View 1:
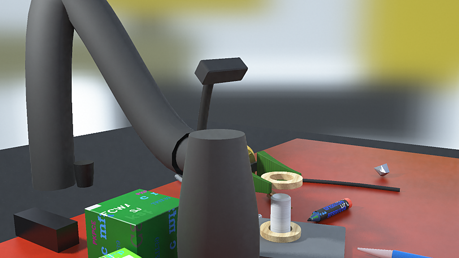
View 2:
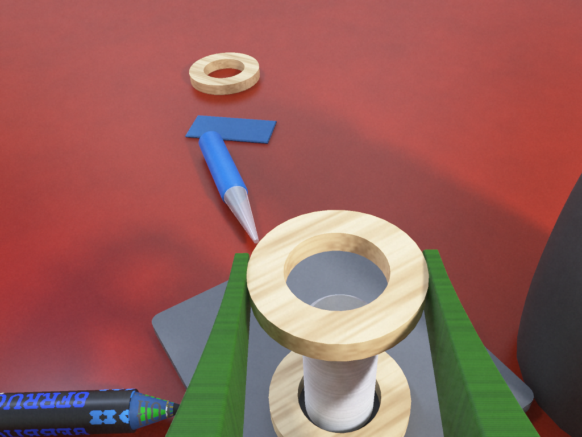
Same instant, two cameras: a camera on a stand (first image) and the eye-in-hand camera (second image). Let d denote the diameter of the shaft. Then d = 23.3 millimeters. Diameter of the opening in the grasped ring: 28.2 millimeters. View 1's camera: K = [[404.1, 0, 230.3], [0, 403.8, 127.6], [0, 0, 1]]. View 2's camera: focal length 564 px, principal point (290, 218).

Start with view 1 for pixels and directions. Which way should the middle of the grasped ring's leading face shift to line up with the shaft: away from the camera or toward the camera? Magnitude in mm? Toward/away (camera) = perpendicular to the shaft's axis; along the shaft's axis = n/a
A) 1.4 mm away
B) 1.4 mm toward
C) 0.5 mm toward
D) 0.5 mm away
B
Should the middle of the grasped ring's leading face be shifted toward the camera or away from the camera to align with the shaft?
toward
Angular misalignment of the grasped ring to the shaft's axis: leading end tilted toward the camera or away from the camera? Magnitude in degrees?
0 degrees
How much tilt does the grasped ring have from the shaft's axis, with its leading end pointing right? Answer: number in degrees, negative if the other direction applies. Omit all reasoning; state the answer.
0
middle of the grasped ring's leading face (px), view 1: (281, 183)
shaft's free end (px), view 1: (280, 196)
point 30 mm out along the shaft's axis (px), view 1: (281, 171)
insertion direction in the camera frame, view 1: [0.01, 0.98, 0.17]
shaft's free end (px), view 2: (340, 320)
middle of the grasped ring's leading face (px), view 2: (336, 287)
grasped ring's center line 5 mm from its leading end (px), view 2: (336, 274)
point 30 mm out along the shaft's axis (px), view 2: (342, 246)
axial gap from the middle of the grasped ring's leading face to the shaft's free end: 15.1 mm
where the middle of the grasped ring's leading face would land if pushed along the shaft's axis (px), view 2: (335, 321)
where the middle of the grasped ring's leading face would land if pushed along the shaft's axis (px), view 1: (281, 195)
